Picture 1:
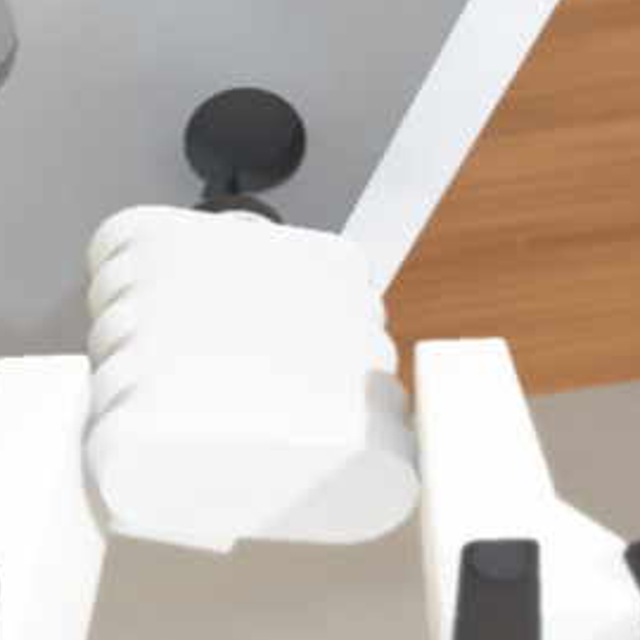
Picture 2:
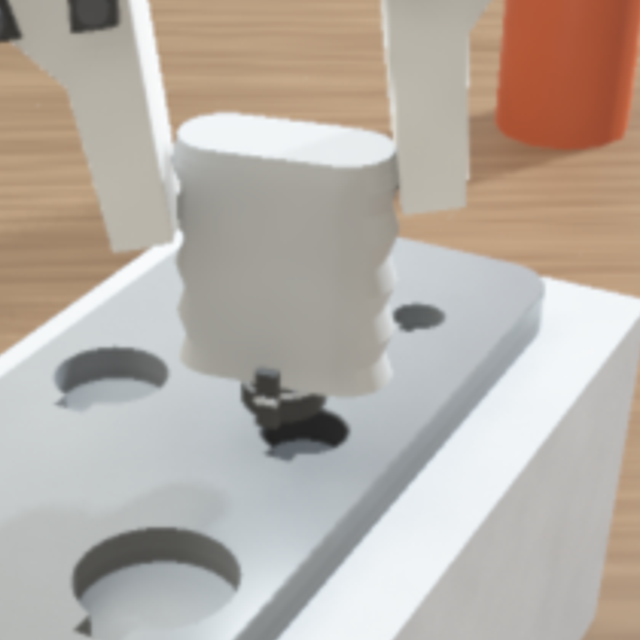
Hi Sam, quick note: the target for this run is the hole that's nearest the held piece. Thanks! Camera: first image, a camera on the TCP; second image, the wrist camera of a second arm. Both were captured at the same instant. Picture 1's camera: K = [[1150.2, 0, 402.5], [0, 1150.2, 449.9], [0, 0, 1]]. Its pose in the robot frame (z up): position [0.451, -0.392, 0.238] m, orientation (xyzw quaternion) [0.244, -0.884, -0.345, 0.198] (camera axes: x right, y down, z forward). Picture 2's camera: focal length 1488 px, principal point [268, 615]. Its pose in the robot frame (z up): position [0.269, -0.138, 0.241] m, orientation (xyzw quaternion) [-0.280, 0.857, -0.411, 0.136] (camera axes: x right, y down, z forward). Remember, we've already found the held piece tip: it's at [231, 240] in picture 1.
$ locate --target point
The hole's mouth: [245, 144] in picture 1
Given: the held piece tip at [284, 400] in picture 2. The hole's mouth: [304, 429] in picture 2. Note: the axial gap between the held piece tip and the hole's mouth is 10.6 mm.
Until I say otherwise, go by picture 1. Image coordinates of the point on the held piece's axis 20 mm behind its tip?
[244, 336]
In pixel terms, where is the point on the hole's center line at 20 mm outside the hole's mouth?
[260, 229]
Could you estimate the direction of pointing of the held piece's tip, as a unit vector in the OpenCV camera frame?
[-0.18, -0.71, 0.68]
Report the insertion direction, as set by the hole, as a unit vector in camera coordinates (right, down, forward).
[-0.18, -0.71, 0.68]
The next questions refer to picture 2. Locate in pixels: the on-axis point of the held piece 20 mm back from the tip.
[284, 293]
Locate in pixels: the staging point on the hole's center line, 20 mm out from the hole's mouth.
[305, 329]
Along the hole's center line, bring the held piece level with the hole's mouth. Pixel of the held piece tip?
[283, 452]
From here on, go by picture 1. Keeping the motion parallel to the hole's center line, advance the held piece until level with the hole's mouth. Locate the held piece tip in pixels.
[225, 195]
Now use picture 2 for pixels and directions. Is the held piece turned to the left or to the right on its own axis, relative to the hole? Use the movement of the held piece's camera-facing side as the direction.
Right
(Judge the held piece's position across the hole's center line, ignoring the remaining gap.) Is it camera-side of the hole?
Yes.
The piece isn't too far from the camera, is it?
No, it isn't.
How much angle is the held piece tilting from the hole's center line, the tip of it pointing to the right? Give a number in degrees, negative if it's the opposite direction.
0
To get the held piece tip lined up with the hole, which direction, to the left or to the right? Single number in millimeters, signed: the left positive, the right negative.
-3.6
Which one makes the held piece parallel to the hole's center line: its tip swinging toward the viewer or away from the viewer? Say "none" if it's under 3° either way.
none
